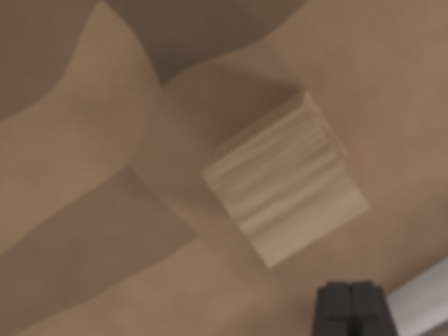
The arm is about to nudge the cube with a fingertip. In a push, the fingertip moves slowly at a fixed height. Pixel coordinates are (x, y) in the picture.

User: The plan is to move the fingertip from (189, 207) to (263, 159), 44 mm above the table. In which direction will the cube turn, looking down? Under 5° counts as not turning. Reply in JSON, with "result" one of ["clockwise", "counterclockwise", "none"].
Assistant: {"result": "clockwise"}
